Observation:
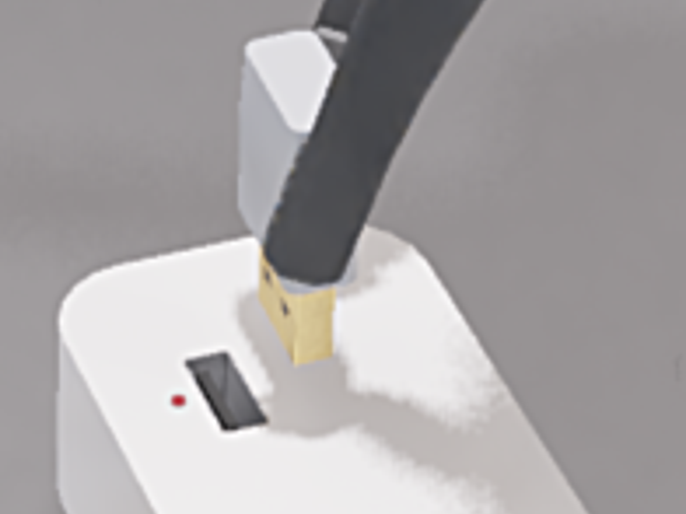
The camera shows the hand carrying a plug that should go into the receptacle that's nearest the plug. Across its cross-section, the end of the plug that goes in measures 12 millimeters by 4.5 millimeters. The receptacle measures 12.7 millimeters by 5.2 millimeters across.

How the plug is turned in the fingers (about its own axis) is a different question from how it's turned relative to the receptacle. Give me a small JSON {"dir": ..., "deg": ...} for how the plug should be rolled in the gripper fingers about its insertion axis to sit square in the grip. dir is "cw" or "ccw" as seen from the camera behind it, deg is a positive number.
{"dir": "cw", "deg": 25.2}
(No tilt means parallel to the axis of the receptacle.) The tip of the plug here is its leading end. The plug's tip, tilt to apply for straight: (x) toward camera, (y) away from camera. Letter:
x
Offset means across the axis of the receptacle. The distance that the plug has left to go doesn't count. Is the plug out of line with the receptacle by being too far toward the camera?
No
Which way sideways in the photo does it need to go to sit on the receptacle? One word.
left
